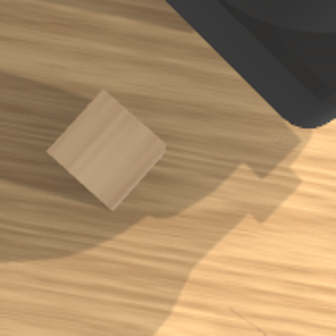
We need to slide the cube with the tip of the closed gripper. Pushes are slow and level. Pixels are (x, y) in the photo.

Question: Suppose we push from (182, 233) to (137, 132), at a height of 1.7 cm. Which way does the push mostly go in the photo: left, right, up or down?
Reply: up

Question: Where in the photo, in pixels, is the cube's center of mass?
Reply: (108, 152)

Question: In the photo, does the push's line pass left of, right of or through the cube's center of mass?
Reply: Right of it

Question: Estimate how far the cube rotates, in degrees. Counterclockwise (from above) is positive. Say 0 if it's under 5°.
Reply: 26
